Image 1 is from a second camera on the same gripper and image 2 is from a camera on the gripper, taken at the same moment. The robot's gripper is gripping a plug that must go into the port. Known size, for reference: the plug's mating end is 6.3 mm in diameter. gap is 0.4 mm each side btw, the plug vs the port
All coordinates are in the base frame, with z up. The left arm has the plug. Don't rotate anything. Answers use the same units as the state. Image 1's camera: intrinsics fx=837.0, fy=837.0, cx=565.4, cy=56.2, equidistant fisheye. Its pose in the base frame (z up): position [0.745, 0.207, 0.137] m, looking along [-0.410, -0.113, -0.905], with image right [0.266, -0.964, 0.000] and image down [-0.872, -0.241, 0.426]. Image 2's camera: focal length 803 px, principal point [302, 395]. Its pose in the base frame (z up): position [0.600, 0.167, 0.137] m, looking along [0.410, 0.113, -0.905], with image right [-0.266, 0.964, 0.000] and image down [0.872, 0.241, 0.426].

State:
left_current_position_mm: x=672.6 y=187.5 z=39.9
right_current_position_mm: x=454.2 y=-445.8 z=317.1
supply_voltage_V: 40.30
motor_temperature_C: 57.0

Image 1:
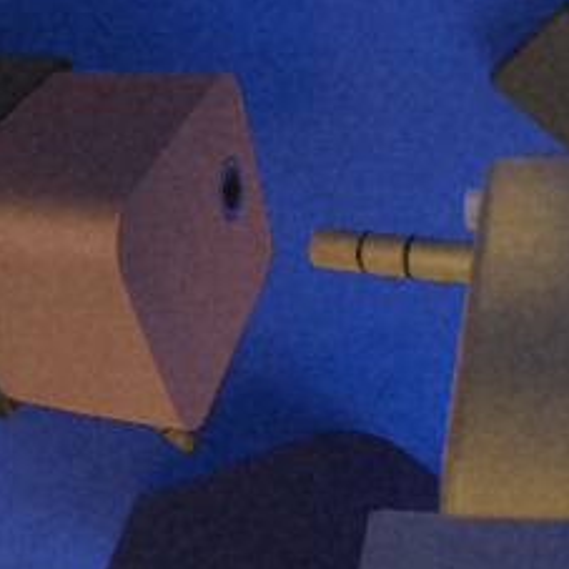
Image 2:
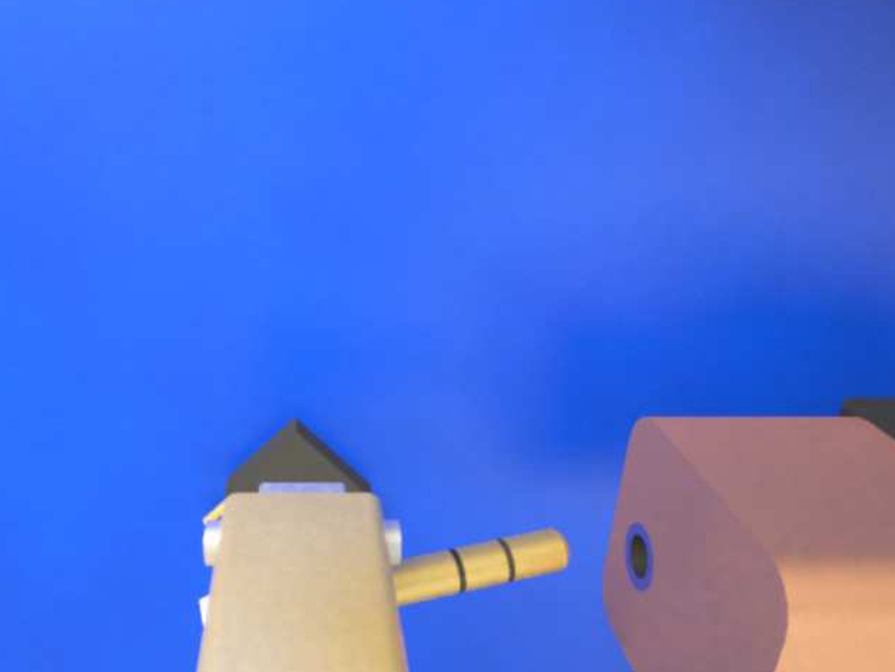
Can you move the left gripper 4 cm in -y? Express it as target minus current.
x=0.0 y=-40.0 z=0.0

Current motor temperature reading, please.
57.0 C
